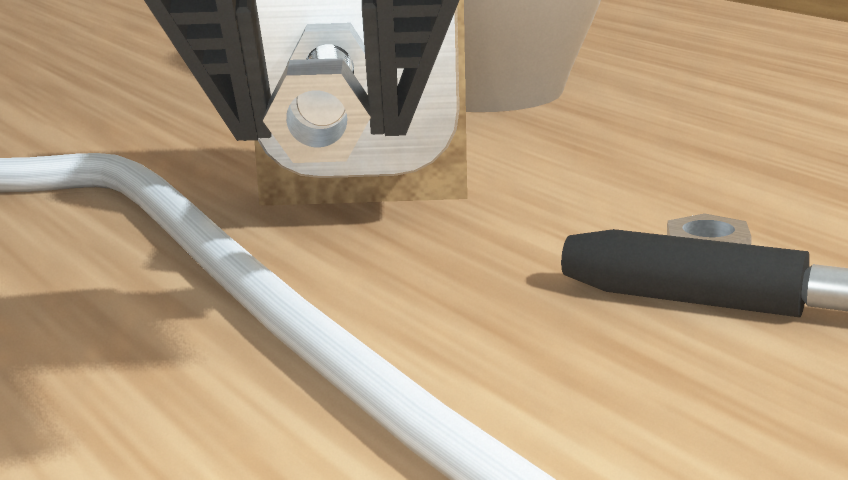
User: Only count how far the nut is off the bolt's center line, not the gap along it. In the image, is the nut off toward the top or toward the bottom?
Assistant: Top

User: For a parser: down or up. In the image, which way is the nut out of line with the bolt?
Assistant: up

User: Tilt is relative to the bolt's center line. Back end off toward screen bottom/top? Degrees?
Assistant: Toward screen bottom, 6°
